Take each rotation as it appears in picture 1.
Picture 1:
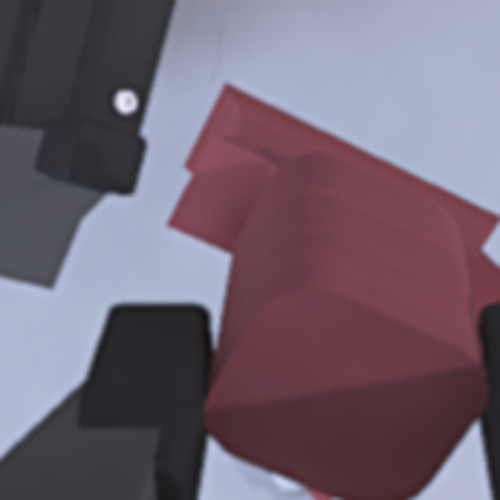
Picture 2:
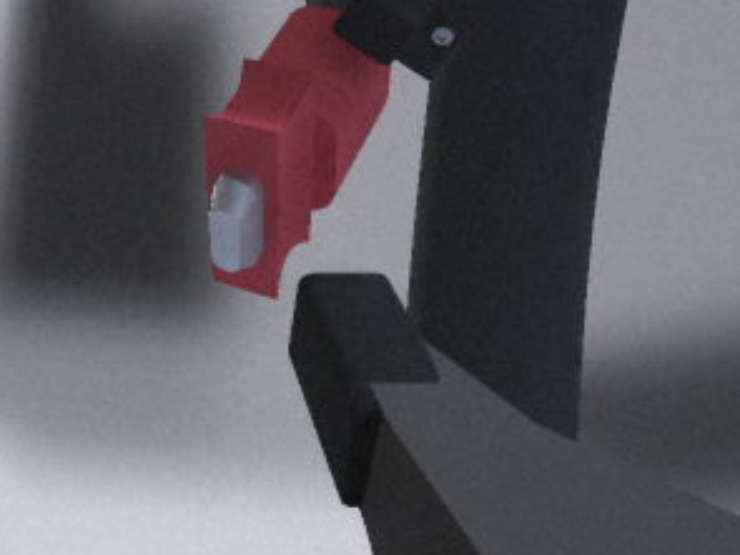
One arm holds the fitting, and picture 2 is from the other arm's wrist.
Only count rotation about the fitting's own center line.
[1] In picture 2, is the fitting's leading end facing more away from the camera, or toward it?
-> toward

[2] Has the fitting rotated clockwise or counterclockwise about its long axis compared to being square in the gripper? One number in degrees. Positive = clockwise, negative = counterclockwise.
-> 28

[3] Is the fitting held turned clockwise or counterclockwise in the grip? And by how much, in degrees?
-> clockwise, 28 degrees
